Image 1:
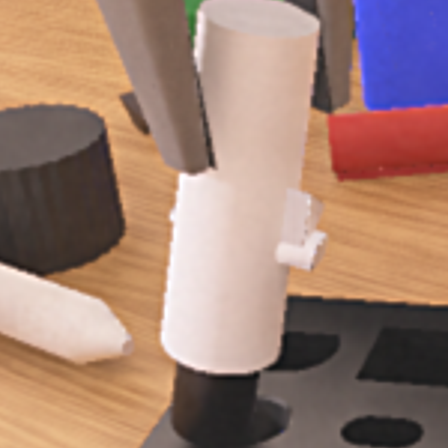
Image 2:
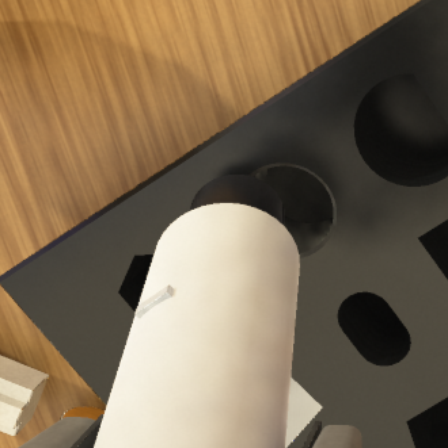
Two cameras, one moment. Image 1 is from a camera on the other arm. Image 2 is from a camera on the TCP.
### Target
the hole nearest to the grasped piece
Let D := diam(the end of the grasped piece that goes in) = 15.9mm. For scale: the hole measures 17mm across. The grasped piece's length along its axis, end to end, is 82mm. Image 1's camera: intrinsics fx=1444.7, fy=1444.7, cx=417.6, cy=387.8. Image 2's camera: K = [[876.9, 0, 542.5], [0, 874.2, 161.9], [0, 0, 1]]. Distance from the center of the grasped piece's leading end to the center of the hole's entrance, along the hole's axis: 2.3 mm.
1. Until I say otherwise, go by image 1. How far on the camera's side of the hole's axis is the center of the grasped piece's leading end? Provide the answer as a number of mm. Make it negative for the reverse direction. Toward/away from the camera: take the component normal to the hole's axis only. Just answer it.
3.5
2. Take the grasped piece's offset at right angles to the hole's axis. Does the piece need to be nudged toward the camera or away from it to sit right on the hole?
Away from it
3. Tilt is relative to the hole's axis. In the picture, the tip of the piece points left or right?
left
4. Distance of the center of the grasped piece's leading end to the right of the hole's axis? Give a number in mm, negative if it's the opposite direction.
-6.9
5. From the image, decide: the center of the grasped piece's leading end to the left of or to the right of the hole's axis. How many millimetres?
6.9 mm left
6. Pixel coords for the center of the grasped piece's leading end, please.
(211, 425)
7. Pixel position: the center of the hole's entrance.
(246, 419)
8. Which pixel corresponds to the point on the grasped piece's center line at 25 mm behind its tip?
(224, 313)
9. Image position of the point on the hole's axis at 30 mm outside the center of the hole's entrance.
(224, 286)
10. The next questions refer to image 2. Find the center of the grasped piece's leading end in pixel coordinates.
(238, 213)
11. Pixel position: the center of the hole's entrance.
(285, 212)
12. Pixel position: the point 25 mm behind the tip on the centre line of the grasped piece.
(224, 285)
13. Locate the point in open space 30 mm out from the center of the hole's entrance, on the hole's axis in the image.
(235, 274)
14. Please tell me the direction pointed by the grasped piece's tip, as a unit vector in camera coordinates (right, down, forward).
[-0.23, -0.39, 0.89]
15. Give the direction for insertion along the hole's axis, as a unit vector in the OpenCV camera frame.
[-0.04, -0.25, 0.97]
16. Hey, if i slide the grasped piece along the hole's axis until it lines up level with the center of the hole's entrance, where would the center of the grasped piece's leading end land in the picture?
(242, 209)
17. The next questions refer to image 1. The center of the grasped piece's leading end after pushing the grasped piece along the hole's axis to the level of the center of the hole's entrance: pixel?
(212, 435)
